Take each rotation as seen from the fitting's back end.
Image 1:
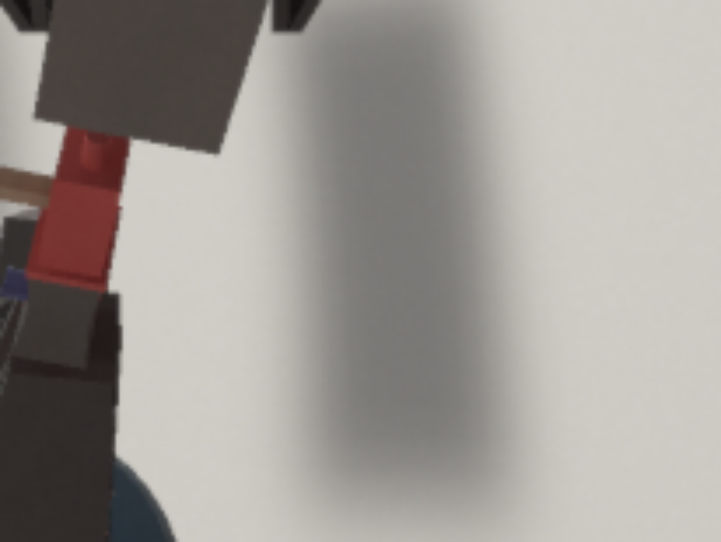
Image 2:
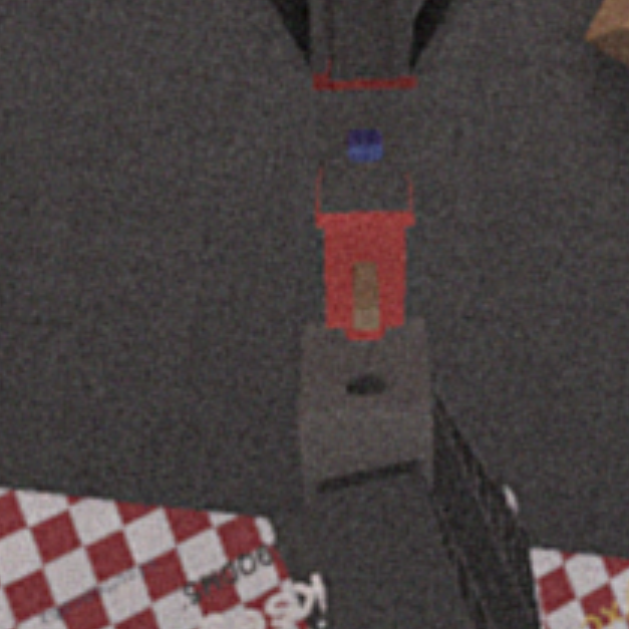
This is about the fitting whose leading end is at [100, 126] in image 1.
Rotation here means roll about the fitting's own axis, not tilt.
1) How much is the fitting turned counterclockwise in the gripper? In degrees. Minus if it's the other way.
5
